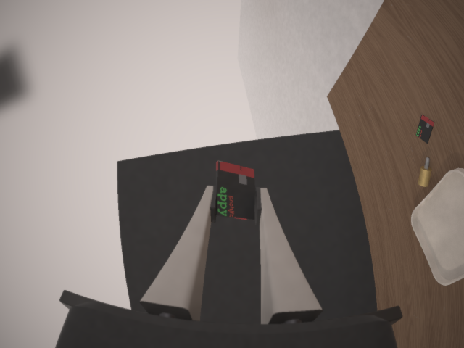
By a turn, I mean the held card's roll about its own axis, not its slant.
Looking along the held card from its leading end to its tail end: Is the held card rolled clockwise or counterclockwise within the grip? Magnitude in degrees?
Counterclockwise, 28 deg
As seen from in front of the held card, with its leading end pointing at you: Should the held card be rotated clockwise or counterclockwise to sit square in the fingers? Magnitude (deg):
Clockwise, 28 deg
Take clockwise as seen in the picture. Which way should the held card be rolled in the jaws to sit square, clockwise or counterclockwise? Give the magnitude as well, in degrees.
Counterclockwise, 28 deg
